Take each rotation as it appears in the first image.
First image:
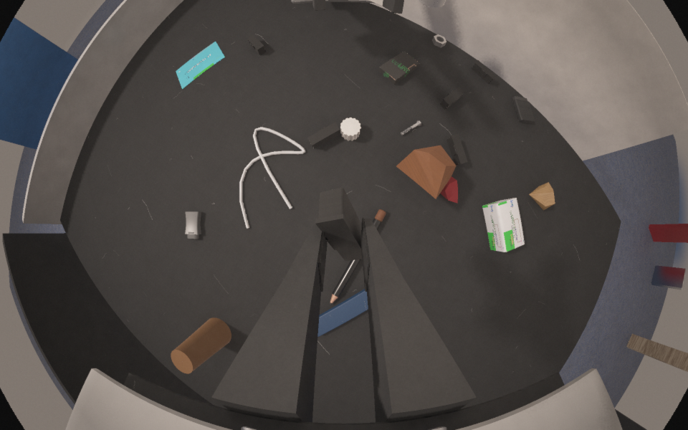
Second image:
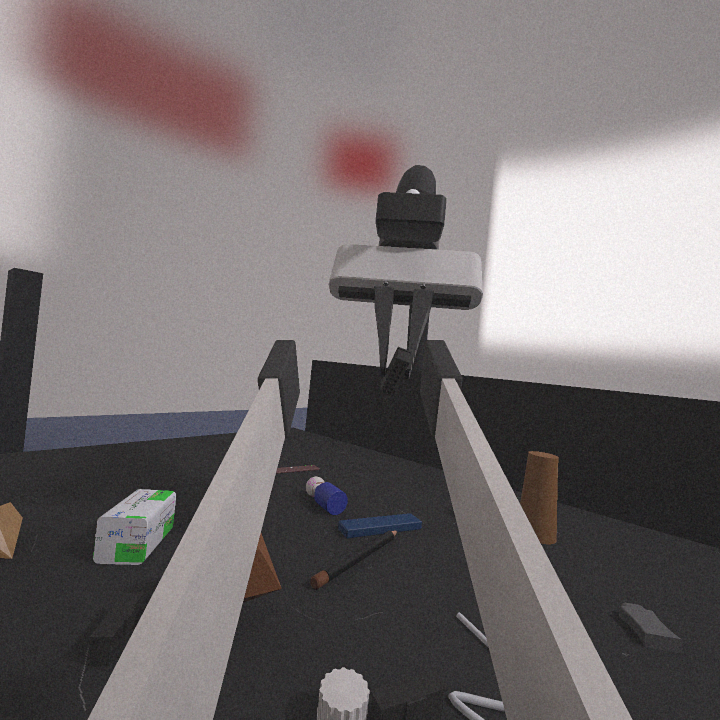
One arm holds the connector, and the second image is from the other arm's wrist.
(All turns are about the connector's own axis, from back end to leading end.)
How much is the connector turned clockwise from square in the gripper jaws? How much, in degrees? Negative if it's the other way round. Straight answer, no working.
-18
